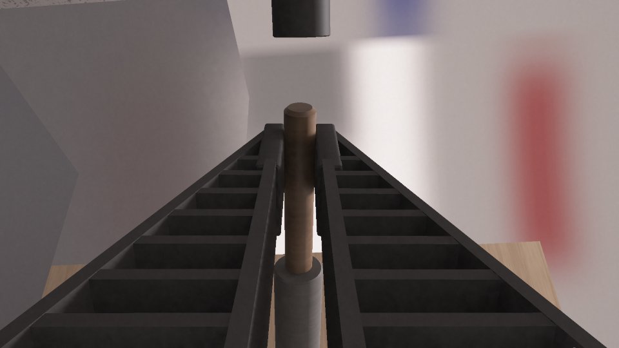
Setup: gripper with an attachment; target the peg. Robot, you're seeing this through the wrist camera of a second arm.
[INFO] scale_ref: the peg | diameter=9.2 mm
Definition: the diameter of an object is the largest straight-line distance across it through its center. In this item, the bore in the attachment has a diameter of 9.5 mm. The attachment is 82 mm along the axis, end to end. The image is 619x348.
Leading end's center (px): (301, 36)
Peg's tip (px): (300, 107)
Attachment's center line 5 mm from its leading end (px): (301, 16)
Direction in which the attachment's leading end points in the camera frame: [0.02, 0.96, 0.29]
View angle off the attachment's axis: 88 deg
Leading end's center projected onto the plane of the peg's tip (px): (300, 111)
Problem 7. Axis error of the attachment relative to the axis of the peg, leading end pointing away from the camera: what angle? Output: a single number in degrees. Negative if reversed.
-13
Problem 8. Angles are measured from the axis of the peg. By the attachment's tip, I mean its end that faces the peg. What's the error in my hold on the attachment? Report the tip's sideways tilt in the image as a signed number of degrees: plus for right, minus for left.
2°
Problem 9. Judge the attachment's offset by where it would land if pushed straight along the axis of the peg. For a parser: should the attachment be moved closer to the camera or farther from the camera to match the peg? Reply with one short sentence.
It should be moved farther from the camera.
